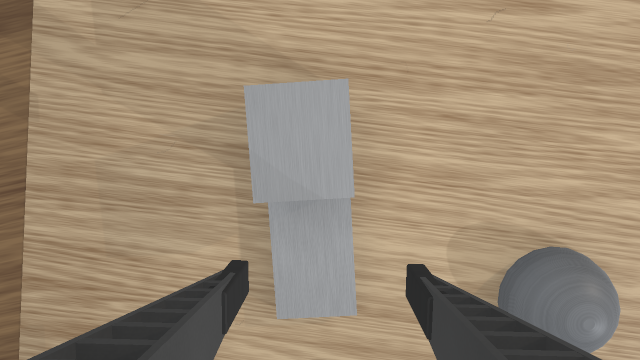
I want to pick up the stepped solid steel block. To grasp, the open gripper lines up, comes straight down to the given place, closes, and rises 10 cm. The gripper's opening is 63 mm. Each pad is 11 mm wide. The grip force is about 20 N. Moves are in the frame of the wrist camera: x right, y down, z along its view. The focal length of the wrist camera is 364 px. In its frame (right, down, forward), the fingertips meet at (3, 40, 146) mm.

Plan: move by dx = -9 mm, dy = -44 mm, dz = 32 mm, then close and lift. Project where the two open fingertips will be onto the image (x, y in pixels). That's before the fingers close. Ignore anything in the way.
(244, 170) and (372, 172)

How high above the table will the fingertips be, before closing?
28 mm

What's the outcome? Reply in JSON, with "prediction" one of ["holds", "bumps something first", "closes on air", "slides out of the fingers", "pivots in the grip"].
{"prediction": "holds"}
